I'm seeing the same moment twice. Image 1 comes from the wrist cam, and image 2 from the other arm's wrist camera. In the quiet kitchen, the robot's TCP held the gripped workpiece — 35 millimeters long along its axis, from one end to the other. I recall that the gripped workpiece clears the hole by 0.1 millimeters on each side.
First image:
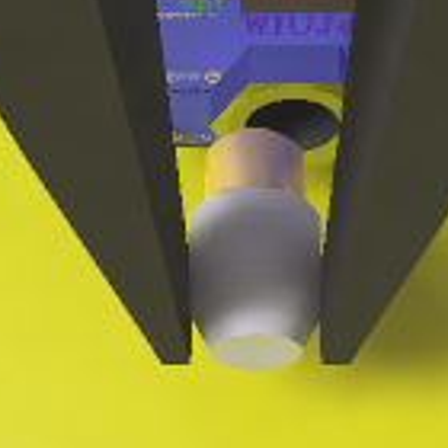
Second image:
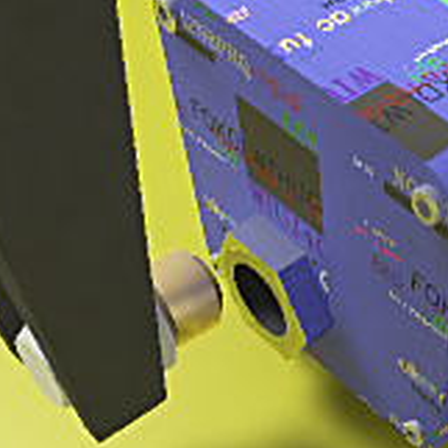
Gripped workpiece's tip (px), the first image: (254, 149)
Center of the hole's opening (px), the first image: (292, 127)
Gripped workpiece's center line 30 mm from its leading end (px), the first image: (256, 321)
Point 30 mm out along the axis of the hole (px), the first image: (294, 295)
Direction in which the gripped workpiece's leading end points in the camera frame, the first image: [-0.01, -0.92, 0.38]
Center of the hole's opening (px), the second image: (259, 300)
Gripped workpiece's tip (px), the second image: (204, 282)
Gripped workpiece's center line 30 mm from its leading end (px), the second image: (65, 359)
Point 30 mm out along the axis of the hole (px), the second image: (130, 385)
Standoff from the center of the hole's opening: 7.3 mm
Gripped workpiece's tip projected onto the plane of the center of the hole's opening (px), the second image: (235, 262)
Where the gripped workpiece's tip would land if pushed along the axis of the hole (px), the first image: (254, 109)
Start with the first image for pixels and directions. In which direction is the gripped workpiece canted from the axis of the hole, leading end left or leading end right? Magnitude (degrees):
Left, 1 degree
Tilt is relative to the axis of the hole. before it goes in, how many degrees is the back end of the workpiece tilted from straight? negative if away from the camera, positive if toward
+5°
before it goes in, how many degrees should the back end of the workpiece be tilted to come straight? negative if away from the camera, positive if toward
-5°
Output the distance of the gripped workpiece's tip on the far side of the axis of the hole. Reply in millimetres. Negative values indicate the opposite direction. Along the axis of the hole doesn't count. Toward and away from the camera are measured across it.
-5.2
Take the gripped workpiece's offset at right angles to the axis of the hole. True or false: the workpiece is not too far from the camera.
True
